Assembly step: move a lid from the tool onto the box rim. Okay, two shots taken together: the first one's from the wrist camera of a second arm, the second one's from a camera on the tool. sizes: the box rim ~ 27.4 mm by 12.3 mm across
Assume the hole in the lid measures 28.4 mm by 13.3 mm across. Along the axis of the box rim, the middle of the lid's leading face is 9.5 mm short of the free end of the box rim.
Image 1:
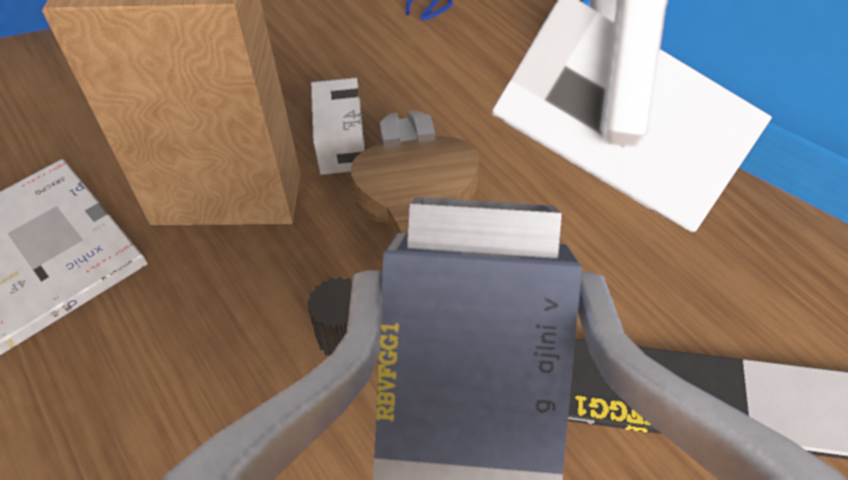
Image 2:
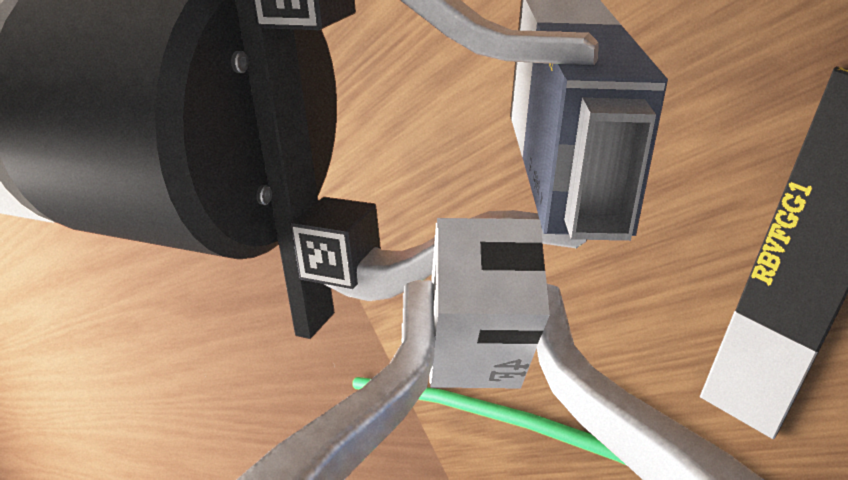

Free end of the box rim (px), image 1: (484, 204)
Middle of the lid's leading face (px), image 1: (584, 168)
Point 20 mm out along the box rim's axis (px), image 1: (492, 97)
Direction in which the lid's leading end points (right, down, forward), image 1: [-0.51, 0.85, 0.17]
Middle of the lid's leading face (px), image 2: (479, 265)
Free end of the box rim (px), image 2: (611, 179)
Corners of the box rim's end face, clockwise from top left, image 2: (590, 112), (656, 114), (630, 240), (570, 239)
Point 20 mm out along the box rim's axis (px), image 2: (636, 231)
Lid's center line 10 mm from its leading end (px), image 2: (481, 311)
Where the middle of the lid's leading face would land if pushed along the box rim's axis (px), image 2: (476, 239)
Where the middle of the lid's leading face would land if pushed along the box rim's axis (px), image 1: (578, 230)
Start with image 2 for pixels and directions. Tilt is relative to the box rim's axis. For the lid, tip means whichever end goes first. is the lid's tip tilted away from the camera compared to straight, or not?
no
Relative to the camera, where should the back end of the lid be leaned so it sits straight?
Toward the camera
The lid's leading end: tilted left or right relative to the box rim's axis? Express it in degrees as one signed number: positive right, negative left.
+9
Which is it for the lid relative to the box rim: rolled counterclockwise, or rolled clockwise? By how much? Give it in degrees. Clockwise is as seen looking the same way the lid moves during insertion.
0°
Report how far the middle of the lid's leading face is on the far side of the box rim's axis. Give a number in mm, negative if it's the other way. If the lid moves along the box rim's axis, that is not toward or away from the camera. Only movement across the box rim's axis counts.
+4.6
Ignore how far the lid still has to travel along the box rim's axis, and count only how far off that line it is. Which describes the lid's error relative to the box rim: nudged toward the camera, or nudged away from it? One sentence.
It's nudged away from the camera.
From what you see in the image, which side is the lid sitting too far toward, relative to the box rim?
The left
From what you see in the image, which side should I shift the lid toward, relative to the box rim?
The right
